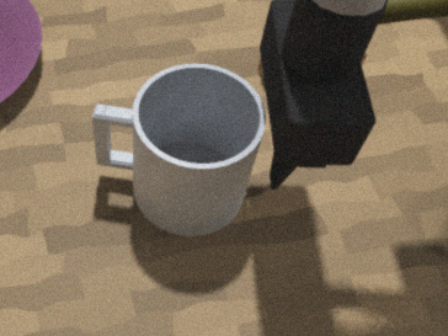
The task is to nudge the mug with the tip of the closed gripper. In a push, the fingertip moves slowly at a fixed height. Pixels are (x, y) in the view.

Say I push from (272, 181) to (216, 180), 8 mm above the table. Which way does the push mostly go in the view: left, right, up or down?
left

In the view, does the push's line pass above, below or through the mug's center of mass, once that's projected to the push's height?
Through it

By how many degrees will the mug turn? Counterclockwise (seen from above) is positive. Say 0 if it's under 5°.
0
